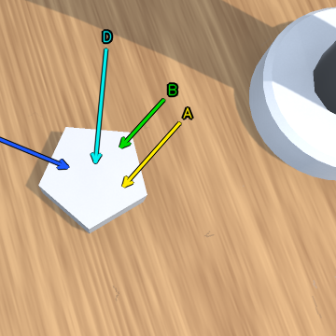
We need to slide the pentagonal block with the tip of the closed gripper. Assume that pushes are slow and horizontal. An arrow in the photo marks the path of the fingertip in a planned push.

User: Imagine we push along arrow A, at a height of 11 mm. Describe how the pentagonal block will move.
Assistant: It slides, and turns clockwise by about 20° (seen from above).
